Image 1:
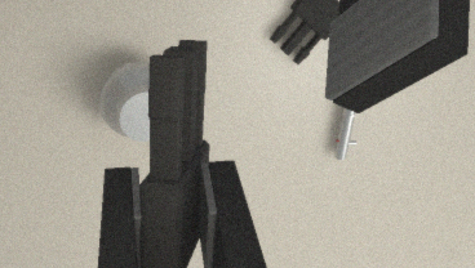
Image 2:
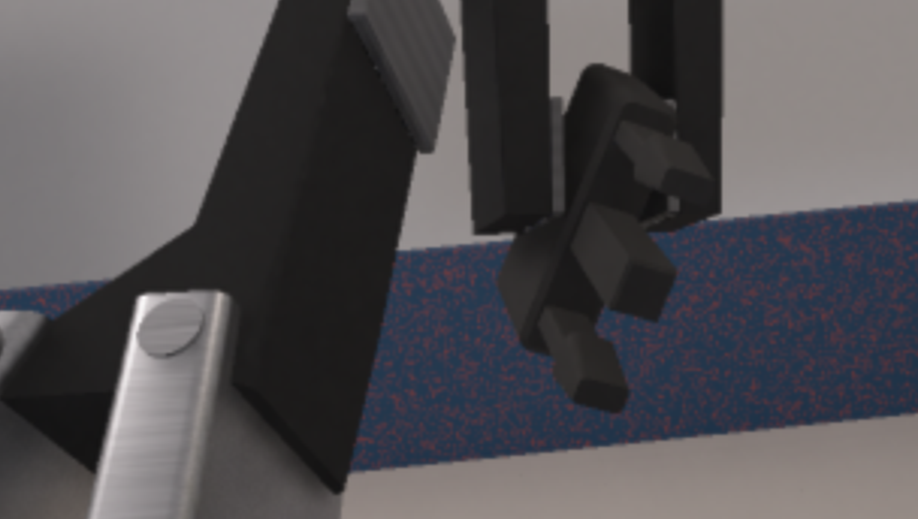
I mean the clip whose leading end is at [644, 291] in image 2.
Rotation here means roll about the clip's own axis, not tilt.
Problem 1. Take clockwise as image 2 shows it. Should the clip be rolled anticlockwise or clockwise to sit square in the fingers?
Anticlockwise
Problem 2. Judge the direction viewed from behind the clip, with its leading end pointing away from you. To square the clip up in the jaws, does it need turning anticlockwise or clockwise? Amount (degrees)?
17° clockwise
